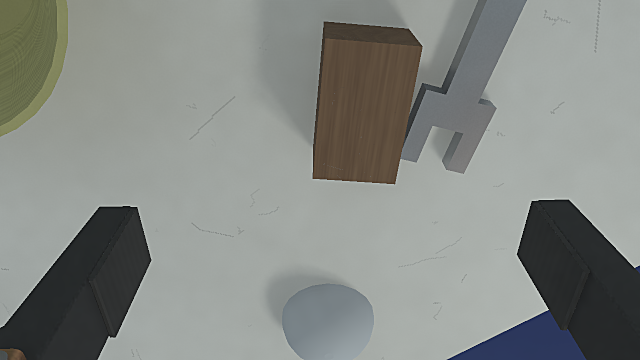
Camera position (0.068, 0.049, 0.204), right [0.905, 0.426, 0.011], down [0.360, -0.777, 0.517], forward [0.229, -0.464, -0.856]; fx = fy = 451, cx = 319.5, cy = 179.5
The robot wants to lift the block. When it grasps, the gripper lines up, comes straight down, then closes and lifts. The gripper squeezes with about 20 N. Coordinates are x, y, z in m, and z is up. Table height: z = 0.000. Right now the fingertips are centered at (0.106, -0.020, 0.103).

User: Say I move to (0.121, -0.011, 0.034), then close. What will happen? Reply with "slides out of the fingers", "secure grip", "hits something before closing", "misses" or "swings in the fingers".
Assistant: misses

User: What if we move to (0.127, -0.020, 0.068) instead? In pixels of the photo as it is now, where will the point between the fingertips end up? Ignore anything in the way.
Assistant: (381, 190)

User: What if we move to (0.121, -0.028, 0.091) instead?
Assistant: (362, 243)

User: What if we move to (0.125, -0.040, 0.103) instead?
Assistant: (360, 298)

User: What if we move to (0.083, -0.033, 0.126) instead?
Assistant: (227, 297)

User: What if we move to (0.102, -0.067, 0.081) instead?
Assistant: (264, 285)

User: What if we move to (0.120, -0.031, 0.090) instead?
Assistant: (354, 247)

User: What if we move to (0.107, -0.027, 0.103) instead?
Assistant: (326, 249)
